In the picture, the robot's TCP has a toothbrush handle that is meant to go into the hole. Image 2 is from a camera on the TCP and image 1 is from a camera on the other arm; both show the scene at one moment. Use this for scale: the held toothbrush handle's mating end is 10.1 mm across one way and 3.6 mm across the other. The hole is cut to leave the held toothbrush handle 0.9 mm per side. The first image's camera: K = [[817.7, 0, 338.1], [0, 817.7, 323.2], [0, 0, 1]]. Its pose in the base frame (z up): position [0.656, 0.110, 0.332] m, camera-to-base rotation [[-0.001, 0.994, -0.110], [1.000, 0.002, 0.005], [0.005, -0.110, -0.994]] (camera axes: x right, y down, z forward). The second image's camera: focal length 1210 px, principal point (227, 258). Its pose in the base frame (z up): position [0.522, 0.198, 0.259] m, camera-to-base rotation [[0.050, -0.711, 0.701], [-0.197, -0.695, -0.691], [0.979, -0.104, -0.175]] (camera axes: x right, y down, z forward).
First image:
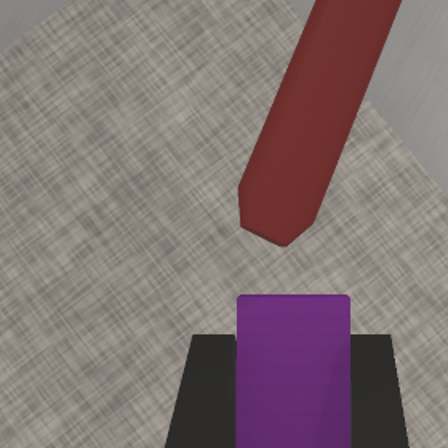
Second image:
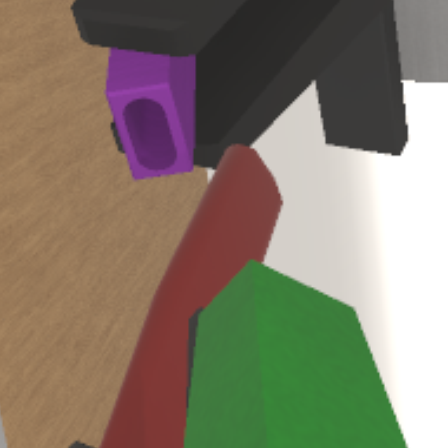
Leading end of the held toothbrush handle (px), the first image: (263, 236)
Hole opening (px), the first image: (295, 296)
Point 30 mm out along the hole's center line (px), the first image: (296, 76)
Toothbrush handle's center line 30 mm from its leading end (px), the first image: (352, 17)
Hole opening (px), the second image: (150, 135)
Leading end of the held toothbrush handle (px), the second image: (257, 168)
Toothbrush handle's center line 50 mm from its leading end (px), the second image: (173, 374)
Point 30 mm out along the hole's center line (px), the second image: (140, 308)
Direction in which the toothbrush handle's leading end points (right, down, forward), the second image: [0.17, -0.43, 0.89]
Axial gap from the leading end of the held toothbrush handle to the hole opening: 0.0060 m
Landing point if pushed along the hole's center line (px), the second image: (256, 137)
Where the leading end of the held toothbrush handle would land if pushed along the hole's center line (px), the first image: (263, 287)
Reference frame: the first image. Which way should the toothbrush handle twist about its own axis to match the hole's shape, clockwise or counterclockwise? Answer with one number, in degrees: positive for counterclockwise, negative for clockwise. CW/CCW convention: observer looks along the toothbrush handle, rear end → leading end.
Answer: -25
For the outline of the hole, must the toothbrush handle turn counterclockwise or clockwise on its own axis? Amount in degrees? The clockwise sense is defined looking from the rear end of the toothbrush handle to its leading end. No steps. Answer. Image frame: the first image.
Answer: Clockwise, 25 degrees
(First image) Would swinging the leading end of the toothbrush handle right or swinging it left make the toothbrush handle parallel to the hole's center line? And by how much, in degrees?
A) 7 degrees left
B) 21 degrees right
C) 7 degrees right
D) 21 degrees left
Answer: B
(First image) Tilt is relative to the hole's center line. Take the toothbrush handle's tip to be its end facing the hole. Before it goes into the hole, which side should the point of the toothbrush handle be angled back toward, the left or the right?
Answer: It should be angled back toward the right.
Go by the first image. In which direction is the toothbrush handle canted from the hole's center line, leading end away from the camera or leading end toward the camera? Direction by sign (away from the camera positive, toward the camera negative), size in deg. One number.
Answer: -5
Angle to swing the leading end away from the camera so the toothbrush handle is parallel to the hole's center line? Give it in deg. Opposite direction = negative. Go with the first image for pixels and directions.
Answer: +5
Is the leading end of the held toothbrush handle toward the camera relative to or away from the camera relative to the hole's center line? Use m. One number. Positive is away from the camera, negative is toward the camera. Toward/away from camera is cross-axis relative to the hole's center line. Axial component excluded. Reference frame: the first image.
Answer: -0.0129
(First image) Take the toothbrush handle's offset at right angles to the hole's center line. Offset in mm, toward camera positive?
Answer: 12.9 mm
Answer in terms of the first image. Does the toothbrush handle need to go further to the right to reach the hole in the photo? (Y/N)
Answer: Y
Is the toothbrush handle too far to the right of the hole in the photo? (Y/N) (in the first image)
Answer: N
